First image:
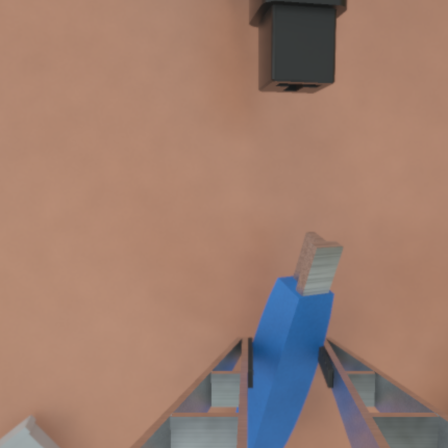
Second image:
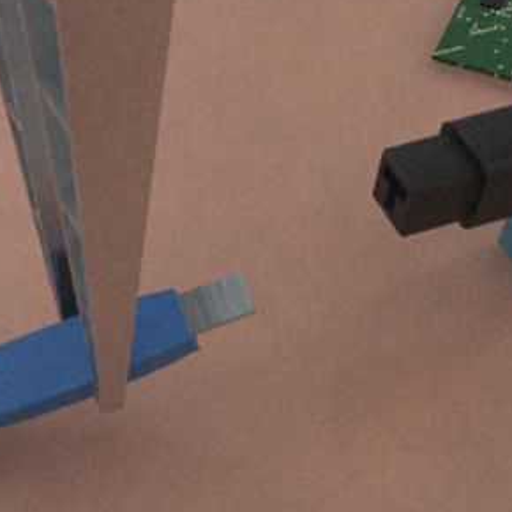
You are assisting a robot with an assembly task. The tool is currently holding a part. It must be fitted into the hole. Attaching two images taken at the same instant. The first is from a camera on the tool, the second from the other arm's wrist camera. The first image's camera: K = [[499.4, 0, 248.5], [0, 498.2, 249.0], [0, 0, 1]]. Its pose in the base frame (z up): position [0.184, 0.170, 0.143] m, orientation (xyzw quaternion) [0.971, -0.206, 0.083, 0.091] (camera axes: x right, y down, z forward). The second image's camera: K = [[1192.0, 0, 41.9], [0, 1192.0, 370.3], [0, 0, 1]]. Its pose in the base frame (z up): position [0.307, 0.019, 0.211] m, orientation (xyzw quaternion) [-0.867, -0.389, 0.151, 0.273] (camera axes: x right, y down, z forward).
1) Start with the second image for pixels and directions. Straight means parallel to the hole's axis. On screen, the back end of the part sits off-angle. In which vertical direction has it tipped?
Down
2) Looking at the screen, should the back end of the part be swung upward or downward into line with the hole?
upward
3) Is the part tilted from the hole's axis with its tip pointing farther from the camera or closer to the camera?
Closer
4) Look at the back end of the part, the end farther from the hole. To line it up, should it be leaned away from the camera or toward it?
Toward it
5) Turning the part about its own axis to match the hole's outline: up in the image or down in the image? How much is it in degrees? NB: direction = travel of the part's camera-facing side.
20° up
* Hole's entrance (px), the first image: [294, 87]
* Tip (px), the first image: [320, 239]
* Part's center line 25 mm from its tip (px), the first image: [293, 324]
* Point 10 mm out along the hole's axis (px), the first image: [294, 136]
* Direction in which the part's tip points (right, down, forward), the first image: [0.21, -0.88, -0.43]
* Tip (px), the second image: [250, 295]
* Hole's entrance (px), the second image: [391, 193]
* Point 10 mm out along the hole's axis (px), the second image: [345, 206]
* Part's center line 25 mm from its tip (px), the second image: [130, 339]
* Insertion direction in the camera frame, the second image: [0.95, -0.27, 0.14]
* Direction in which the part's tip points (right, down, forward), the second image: [0.91, -0.34, -0.22]
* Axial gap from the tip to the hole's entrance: 33 mm
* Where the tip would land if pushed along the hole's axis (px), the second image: [406, 251]
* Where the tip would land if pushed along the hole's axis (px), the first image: [323, 94]
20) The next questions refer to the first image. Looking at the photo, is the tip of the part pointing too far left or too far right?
It's pointing too far right.
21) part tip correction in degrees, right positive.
-14
